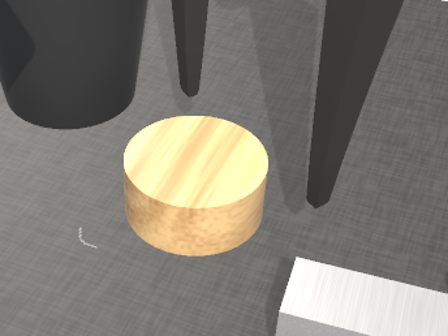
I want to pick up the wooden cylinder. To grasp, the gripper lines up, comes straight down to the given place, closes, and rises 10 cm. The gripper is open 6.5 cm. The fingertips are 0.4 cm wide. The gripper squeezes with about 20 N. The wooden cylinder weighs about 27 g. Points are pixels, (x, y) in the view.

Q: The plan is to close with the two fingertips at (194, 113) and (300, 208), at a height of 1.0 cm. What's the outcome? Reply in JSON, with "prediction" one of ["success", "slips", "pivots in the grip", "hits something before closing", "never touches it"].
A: {"prediction": "slips"}
